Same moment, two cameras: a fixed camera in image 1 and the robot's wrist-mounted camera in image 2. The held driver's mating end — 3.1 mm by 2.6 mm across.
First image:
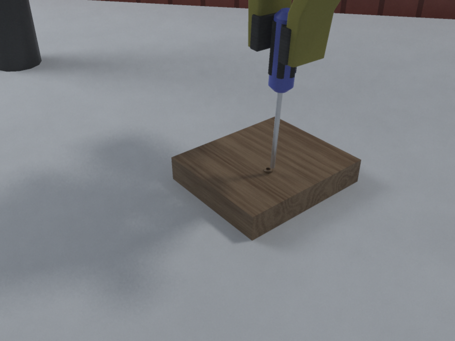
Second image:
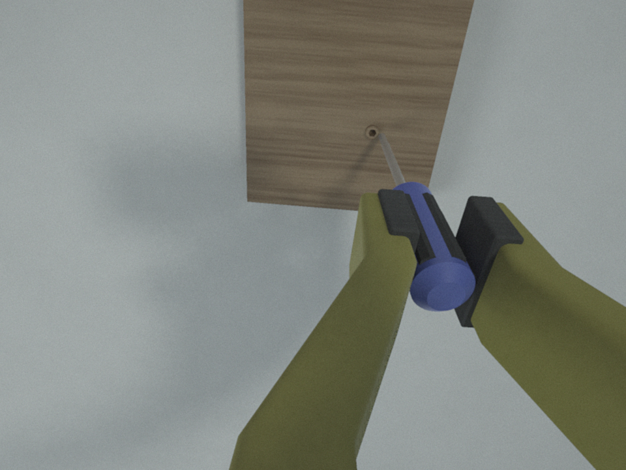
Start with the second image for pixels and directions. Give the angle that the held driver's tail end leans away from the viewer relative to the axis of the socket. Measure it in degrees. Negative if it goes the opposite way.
1
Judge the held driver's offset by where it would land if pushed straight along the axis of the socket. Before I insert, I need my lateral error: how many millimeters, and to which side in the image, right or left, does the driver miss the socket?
3 mm, right
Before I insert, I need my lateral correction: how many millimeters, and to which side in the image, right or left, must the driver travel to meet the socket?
3 mm, left
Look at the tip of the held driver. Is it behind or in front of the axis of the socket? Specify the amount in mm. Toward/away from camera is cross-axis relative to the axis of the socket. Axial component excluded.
Behind, 1 mm
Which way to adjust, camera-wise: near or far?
Near.
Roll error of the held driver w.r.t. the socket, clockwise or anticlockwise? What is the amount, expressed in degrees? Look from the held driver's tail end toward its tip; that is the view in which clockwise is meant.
Hard to tell from this view: probably between 23 degrees clockwise and 10 degrees anticlockwise. A closer look or another angle would help.
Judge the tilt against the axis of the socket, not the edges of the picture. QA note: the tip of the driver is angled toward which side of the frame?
Left
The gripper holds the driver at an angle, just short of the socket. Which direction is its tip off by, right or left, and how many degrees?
Left, 3 degrees
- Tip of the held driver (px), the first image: (272, 167)
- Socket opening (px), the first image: (268, 168)
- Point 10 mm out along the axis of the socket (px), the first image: (268, 155)
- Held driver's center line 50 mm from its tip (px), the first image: (279, 94)
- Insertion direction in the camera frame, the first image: [0.00, 0.84, 0.55]
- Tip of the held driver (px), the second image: (381, 136)
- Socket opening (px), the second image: (372, 133)
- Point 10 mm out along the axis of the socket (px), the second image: (374, 141)
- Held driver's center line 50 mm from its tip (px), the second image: (404, 194)
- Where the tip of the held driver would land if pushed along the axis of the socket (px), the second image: (381, 133)
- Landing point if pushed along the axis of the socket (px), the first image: (272, 171)
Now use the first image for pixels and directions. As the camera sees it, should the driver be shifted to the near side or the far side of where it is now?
the far side
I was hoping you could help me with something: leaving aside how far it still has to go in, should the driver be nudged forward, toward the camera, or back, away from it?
back
